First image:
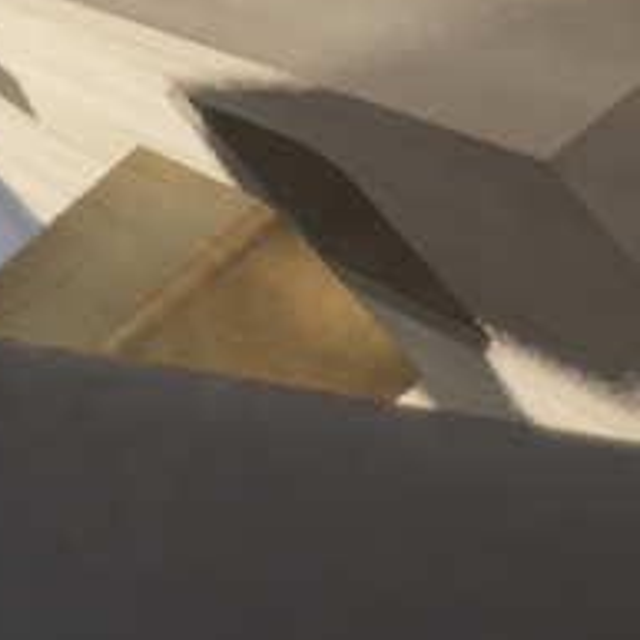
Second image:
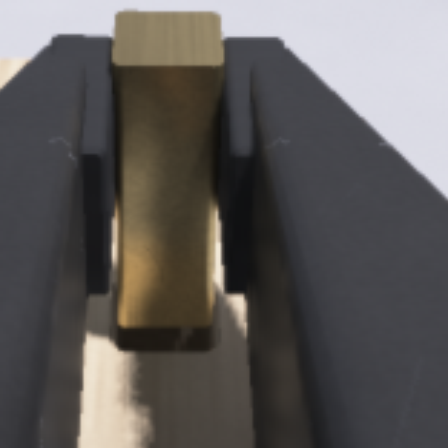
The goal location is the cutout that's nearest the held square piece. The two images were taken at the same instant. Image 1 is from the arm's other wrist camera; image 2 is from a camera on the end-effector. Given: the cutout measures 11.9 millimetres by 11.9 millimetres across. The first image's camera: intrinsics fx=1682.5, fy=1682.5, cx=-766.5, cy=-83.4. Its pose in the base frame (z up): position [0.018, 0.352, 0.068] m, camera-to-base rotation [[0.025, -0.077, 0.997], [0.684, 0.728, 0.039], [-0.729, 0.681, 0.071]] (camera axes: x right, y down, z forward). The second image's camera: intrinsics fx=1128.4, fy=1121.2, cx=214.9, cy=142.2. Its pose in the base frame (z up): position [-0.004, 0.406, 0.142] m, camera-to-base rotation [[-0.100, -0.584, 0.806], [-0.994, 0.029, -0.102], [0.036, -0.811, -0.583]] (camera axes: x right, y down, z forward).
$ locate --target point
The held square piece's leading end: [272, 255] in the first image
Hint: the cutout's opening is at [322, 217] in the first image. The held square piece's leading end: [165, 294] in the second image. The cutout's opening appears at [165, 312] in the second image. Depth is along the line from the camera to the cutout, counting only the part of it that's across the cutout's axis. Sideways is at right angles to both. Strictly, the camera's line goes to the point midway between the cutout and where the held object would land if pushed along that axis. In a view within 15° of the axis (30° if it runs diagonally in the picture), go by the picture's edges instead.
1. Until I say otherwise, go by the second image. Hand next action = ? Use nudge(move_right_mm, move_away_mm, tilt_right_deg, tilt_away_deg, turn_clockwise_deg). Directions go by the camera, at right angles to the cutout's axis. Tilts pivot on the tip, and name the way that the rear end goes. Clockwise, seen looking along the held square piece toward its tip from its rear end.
nudge(0.0, -0.3, 0, 0, 0)
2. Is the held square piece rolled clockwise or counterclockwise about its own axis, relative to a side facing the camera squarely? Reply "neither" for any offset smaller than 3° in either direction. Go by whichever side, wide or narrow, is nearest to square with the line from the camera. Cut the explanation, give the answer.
neither
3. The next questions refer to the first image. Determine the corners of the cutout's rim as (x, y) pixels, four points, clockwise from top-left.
[164, 93], [328, 158], [504, 359], [317, 266]
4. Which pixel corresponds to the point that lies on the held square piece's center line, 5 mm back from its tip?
[187, 328]
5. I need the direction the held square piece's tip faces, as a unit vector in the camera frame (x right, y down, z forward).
[0.73, -0.68, -0.07]
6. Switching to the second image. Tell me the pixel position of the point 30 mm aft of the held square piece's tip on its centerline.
[167, 82]
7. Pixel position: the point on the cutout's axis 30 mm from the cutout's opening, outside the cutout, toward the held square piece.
[168, 105]
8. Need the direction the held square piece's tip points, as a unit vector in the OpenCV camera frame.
[-0.03, 0.81, 0.58]
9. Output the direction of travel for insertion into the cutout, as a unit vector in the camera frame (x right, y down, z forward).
[-0.04, 0.81, 0.58]
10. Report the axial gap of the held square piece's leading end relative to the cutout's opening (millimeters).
2.7 mm
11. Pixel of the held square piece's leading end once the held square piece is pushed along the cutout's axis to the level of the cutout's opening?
[165, 310]
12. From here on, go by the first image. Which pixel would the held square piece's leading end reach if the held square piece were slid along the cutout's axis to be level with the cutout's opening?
[318, 215]
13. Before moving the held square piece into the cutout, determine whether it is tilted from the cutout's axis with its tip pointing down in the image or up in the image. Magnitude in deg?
0.0°
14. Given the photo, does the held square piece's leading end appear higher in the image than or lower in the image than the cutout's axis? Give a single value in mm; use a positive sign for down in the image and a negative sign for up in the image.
-0.2
